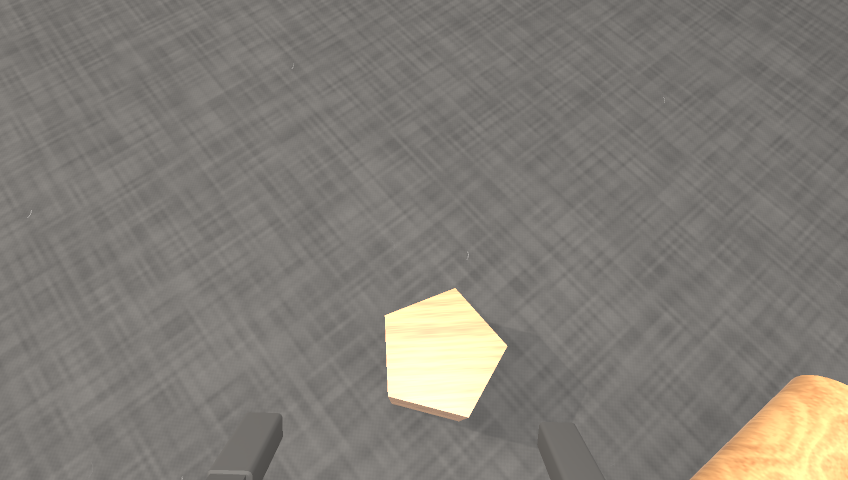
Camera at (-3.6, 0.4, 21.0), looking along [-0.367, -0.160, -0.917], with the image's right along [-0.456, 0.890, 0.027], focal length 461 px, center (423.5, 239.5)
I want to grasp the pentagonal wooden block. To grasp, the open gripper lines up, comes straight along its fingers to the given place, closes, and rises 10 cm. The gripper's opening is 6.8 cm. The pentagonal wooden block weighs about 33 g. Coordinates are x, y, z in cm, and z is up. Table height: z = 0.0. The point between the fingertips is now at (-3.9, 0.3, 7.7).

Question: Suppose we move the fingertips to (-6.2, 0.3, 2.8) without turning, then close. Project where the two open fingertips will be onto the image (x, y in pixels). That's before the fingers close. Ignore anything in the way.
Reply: (349, 370) and (526, 376)

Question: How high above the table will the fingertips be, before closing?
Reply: 2.8 cm

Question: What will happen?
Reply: It's held firmly, and lifts cleanly.
